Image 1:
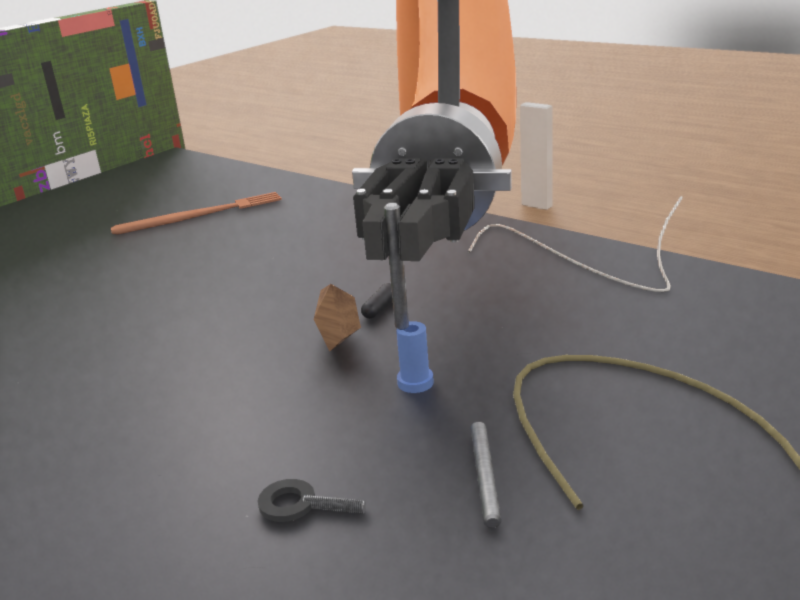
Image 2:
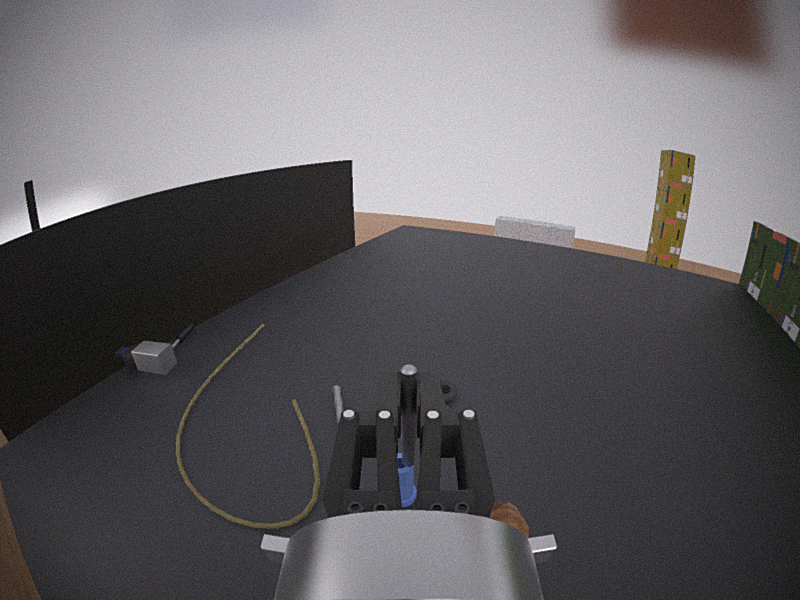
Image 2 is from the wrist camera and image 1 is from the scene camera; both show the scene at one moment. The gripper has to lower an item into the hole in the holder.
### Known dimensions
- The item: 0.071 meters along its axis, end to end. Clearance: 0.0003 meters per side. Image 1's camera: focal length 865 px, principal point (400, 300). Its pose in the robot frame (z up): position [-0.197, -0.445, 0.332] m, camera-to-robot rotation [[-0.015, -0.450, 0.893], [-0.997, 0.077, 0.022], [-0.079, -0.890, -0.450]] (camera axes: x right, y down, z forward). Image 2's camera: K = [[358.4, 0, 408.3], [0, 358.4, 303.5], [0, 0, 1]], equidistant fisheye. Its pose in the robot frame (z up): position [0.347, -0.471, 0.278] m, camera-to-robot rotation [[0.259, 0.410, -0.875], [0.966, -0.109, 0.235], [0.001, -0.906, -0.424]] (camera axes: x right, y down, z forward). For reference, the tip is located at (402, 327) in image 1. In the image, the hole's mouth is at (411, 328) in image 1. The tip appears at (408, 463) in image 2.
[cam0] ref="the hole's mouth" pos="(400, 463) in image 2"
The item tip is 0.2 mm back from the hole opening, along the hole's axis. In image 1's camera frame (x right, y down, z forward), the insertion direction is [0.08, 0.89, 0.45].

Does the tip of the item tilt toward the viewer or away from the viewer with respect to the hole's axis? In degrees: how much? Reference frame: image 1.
0°
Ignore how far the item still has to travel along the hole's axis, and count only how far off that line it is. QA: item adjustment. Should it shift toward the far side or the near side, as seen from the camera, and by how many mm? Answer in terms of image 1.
Near side, 2 mm
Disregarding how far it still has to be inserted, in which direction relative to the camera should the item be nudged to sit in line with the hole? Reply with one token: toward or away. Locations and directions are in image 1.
toward
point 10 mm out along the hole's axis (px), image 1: (409, 312)
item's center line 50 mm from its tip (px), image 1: (394, 242)
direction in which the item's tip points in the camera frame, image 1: [0.08, 0.89, 0.45]
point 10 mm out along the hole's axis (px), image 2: (400, 452)
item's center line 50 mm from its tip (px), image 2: (408, 400)
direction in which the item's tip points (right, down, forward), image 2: [0.00, 0.91, 0.42]
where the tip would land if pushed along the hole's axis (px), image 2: (408, 463)
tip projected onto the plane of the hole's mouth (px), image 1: (402, 327)
